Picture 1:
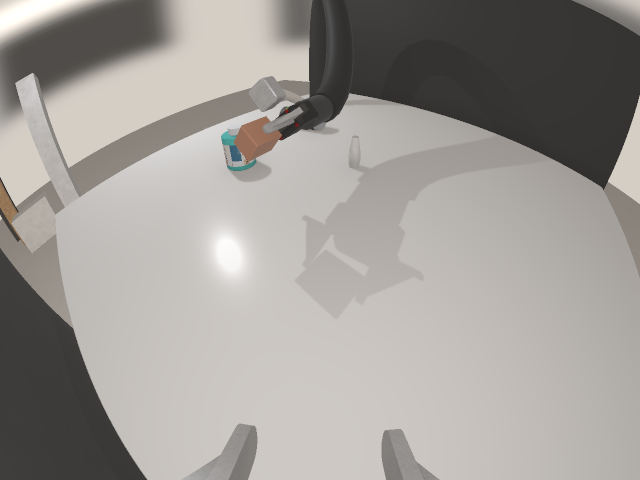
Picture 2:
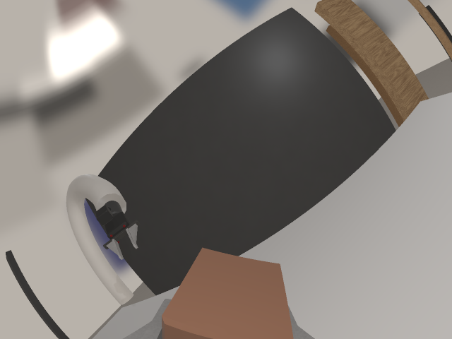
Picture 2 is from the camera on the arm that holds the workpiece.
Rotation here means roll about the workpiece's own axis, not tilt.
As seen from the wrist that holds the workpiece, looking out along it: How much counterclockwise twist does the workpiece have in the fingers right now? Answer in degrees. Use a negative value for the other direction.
-10

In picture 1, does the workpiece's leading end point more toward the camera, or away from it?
toward

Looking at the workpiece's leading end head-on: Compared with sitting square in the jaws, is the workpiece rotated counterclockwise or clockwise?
counterclockwise
